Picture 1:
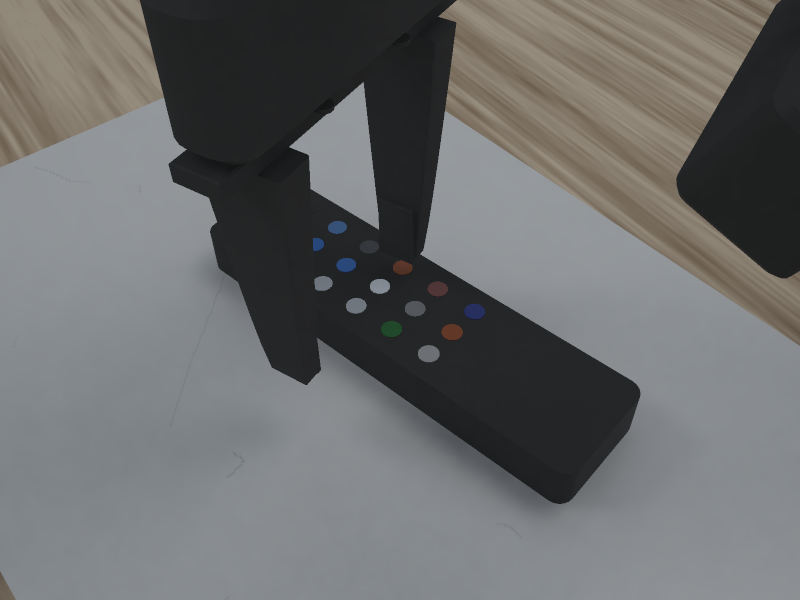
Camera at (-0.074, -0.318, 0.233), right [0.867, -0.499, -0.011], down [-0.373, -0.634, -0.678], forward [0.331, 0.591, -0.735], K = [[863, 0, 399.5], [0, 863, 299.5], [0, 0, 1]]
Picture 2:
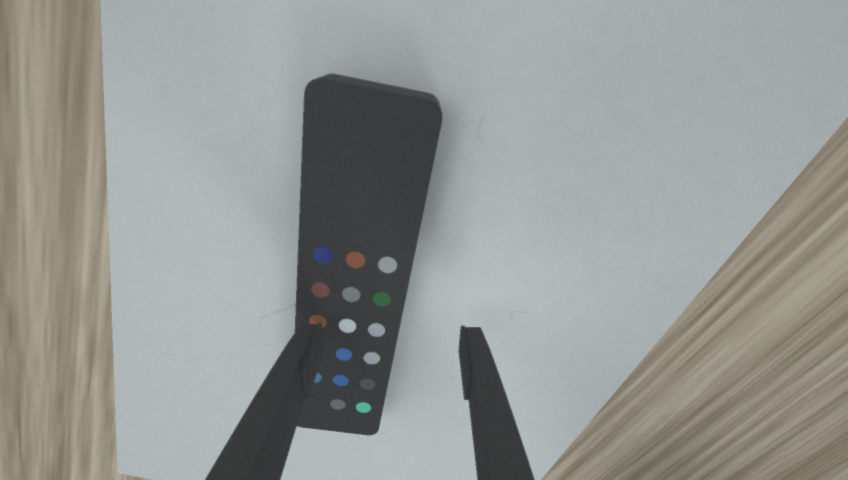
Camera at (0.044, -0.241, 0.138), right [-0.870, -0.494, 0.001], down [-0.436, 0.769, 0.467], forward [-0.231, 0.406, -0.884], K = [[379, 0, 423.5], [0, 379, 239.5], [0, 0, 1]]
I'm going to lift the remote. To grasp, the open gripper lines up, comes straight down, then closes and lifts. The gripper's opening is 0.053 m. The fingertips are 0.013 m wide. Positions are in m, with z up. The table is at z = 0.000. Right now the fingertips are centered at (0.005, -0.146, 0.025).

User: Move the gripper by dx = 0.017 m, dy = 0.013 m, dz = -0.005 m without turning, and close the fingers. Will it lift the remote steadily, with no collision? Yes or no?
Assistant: No
